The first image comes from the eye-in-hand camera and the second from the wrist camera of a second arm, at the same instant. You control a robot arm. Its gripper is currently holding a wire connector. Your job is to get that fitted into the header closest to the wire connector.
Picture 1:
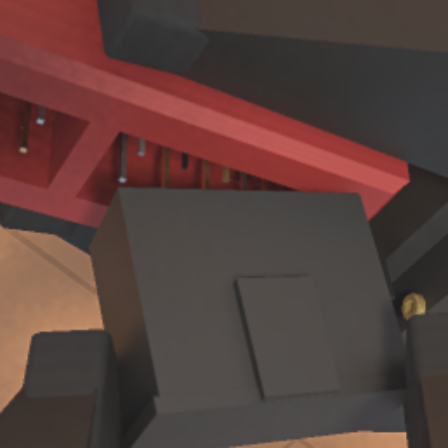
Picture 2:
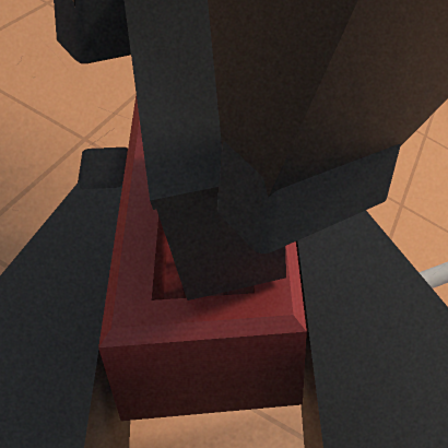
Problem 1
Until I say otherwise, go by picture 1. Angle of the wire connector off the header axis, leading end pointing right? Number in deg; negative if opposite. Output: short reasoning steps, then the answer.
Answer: Leading end at [227, 217]
20 mm back along its center line: [260, 354]
If it were straight, that would be at [231, 347]
The difference has a component of 29.4 px right
At about 8.18 px/mm, that's 29.4 / 8.18 = 3.6 mm
Its back end leans asin(3.6 / 20) = 10° that way, so its leading end points left
So: -10

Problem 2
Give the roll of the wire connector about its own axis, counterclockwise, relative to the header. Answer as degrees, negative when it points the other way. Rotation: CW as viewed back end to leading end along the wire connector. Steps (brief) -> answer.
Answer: Across its leading end, its midline runs from [102, 216] to [337, 218]
Matched to the header, that would run from [108, 206] to [329, 227]
So it's rolled about 8° counterclockwise
So: 8

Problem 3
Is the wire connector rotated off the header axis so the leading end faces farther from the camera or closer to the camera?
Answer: closer

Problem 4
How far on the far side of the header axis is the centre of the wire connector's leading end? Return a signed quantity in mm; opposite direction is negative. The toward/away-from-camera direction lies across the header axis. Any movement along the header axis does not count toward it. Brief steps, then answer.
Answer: Picture 1: leading end at [227, 217], header at [216, 202]
Picture 2: leading end at [218, 195], header at [204, 212]
Let g be the gap along the axis, d the offset away from picture 1's camera, and s the offset to the right in picture 1
s ≈ 1.5 mm
In picture 1 it looks 2.1 mm out along the axis: 0.79 g + 0.61 d = 2.1
In picture 2 it looks 2.4 mm across the axis (right is positive): -0.92 d + 0.39 s = 2.4
Solving: g = 4.2 mm, d = -2.0 mm
So: -2.0

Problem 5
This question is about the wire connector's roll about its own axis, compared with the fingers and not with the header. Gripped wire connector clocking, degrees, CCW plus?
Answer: -25°

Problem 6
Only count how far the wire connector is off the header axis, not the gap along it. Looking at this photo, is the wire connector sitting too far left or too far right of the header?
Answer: It's sitting too far right.

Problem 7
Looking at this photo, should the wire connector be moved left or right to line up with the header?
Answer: It should be moved left.
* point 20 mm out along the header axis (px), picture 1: [218, 327]
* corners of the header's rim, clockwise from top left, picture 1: [119, 131], [348, 206], [295, 260], [75, 197]
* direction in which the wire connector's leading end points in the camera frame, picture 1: [-0.28, -0.89, 0.36]
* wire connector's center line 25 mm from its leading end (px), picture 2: [200, 93]
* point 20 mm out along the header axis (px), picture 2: [195, 116]
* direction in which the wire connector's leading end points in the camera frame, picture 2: [-0.02, 0.59, 0.80]
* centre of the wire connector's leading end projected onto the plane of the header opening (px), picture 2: [220, 213]
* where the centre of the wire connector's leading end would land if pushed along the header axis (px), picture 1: [227, 192]

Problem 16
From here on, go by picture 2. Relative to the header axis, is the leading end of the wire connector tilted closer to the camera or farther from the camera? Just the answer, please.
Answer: farther
